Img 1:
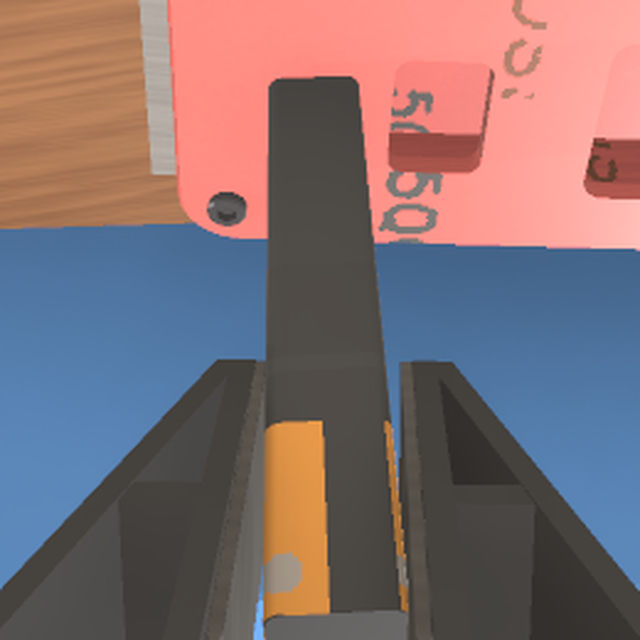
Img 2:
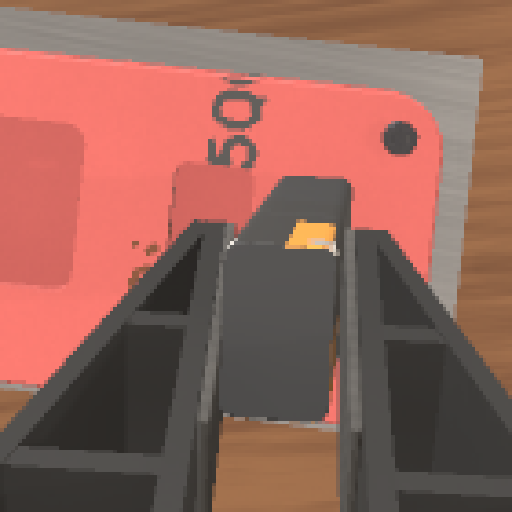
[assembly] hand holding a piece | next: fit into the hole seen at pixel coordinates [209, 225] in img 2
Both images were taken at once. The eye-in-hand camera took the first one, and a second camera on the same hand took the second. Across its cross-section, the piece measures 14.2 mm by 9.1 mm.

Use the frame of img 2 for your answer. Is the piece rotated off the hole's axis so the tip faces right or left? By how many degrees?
Right, 2.4°

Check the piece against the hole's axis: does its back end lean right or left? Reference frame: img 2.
Left

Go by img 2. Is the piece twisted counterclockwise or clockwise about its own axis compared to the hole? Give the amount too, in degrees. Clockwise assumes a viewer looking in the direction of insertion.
Counterclockwise, 3.2°

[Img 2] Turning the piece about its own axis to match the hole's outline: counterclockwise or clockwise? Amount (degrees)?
Clockwise, 3.2°

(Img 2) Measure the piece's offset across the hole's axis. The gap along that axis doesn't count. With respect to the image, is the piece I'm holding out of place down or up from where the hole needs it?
down

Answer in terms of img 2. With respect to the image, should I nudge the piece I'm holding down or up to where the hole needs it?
up
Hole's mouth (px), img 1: (439, 119)
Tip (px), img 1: (315, 130)
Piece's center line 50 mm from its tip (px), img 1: (335, 620)
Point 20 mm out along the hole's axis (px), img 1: (456, 264)
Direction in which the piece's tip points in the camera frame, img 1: [-0.05, -0.57, 0.82]
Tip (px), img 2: (312, 233)
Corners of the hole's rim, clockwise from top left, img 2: (175, 159), (256, 169), (243, 290), (162, 280)
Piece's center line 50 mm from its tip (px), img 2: (279, 324)
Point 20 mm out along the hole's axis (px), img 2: (191, 250)
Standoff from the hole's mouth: 1.6 mm
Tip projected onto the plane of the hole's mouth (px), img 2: (313, 232)
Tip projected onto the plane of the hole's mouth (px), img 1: (315, 120)
